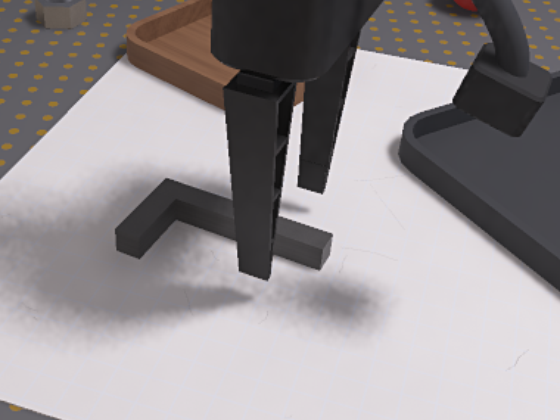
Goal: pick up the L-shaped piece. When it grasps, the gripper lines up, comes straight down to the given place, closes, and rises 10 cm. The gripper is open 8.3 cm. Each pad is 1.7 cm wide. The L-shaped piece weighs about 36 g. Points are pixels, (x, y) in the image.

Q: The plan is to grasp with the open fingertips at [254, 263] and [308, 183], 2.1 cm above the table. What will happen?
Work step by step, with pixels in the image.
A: Way in: clear.
Between the pads: nothing. They close 0.5 cm short of it.
Answer: The fingers miss it, and close on air.
